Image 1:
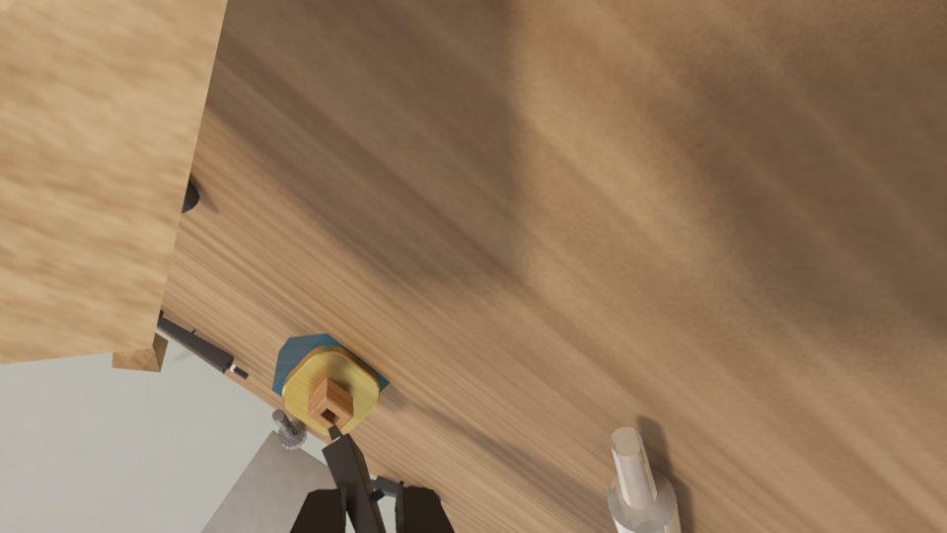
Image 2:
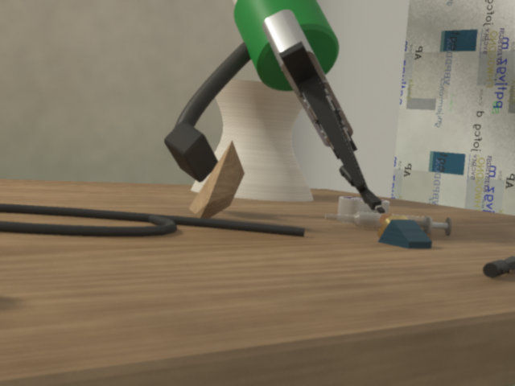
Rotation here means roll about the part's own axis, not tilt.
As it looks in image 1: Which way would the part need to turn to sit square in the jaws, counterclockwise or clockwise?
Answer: Clockwise

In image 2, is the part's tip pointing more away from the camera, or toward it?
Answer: Toward

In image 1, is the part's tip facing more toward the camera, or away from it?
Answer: Away
